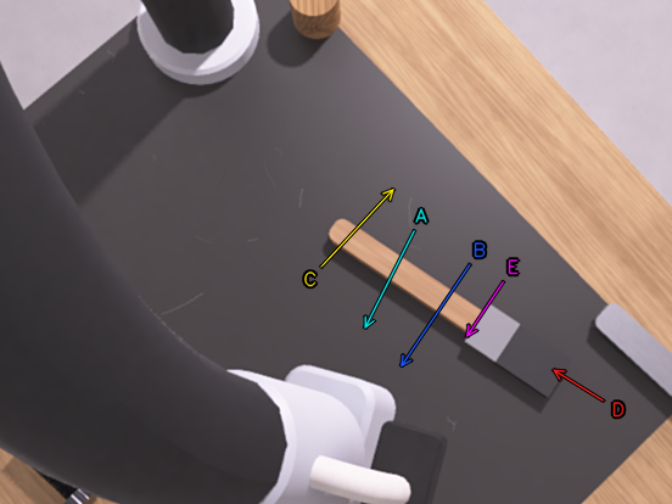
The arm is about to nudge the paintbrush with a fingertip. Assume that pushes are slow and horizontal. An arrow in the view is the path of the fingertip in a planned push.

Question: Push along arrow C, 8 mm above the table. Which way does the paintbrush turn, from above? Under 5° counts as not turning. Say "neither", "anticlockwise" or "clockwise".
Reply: clockwise
